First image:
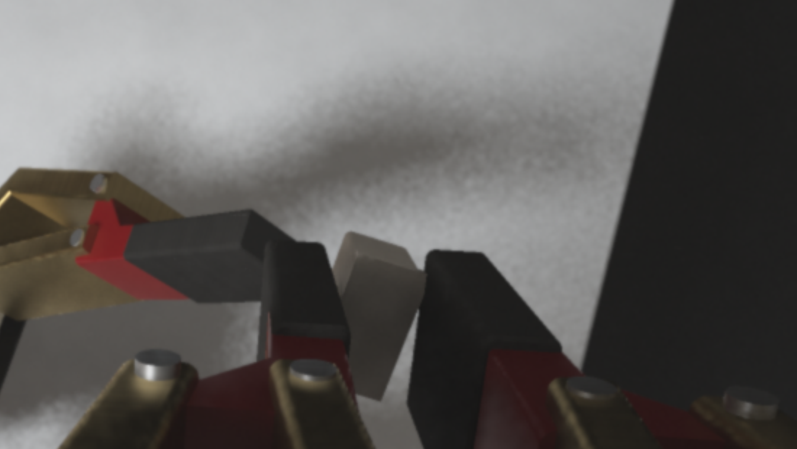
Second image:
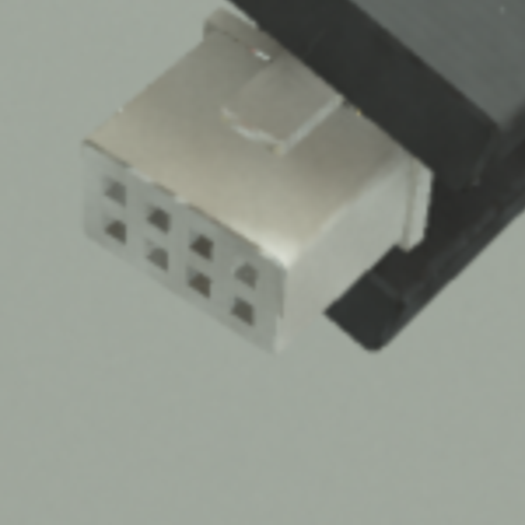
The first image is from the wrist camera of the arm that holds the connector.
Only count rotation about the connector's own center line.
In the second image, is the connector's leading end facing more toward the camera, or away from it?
toward
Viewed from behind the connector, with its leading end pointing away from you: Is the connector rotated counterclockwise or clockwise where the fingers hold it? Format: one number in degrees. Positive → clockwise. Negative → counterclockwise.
14
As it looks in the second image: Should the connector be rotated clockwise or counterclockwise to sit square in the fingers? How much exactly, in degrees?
clockwise, 14°
